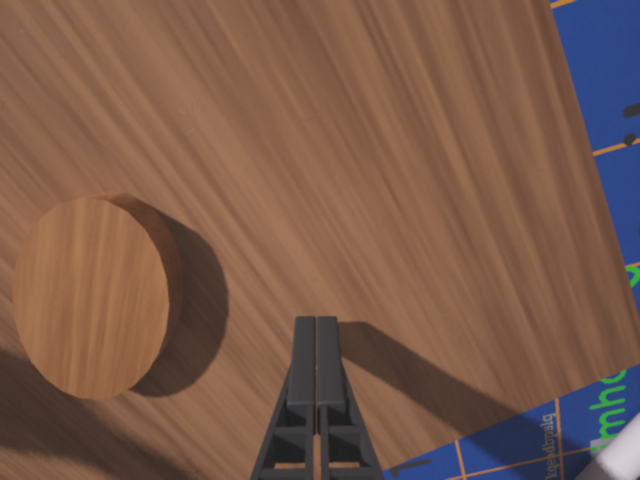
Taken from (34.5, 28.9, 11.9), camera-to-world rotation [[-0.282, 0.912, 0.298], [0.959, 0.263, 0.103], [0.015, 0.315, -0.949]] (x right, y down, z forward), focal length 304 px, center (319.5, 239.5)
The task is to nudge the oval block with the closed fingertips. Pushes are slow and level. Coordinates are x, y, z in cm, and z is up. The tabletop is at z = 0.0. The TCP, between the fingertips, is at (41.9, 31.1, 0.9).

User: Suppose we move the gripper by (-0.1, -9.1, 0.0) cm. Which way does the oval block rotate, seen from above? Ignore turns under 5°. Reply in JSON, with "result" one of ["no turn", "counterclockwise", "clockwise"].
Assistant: {"result": "counterclockwise"}

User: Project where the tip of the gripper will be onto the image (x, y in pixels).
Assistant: (93, 272)

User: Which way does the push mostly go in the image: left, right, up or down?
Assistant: left

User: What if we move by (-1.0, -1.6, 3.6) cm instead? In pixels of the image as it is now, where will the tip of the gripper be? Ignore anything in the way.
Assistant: (275, 361)
